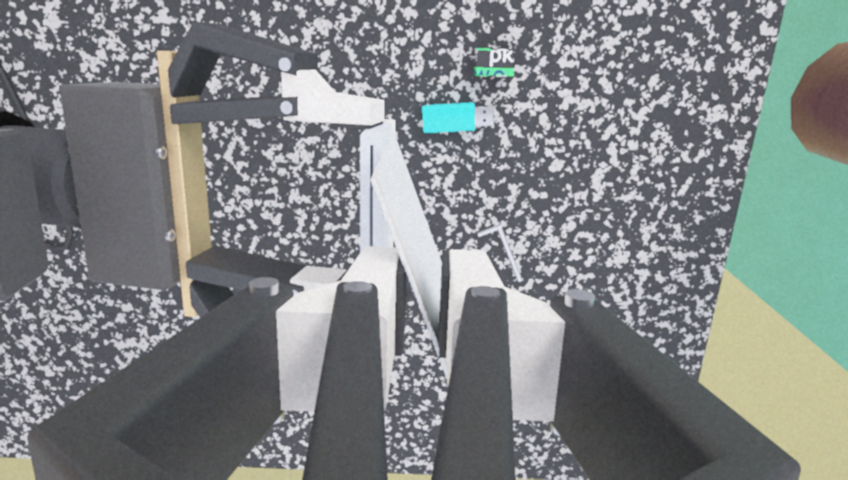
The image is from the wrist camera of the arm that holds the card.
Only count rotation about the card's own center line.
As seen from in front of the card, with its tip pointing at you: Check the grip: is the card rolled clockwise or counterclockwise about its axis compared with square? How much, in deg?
Clockwise, 22°
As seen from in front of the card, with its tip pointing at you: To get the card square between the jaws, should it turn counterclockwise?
Yes
